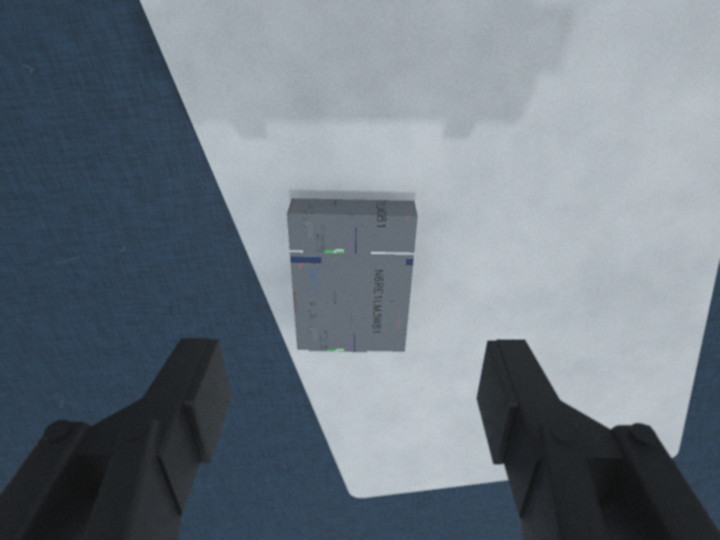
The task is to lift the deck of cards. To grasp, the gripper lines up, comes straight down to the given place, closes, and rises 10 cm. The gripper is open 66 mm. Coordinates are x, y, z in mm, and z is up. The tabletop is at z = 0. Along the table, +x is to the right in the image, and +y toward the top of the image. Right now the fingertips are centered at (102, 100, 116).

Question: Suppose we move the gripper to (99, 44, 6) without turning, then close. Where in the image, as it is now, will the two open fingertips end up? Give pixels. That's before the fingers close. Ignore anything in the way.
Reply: (291, 294) and (417, 294)

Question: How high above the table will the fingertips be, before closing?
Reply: 6 mm

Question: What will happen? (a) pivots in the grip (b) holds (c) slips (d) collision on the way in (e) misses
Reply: b
